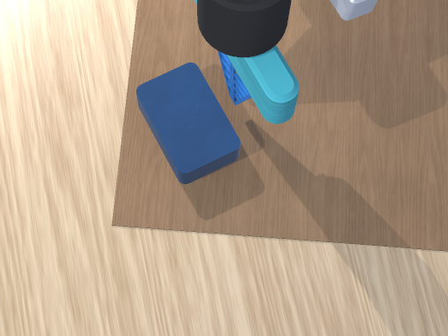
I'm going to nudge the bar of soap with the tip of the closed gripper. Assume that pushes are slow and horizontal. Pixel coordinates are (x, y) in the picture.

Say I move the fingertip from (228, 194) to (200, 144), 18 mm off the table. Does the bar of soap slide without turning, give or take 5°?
Yes.
